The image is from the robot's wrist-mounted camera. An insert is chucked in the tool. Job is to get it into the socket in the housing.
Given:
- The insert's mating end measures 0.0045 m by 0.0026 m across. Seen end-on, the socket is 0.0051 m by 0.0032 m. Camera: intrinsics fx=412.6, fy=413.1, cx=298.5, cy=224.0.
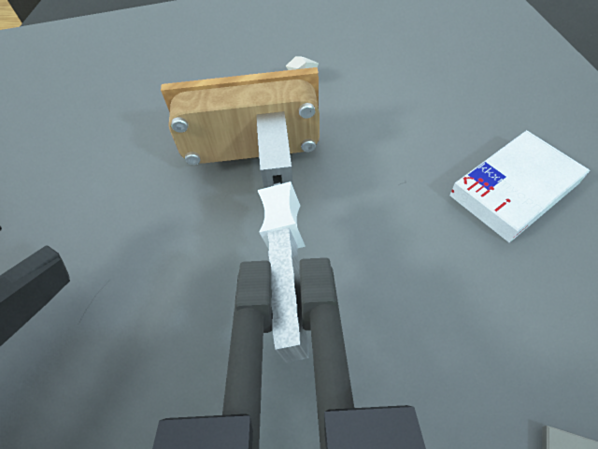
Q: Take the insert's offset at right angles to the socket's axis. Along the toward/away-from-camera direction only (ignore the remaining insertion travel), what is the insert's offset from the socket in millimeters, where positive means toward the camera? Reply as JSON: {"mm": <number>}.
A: {"mm": 1}
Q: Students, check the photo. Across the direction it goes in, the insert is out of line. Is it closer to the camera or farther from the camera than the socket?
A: Closer
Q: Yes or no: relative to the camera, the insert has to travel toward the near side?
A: No
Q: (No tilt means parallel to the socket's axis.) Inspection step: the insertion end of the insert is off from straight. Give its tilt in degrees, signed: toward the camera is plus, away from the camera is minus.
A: -6°
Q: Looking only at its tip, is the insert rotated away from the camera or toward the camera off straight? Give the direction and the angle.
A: Away from the camera, 6°
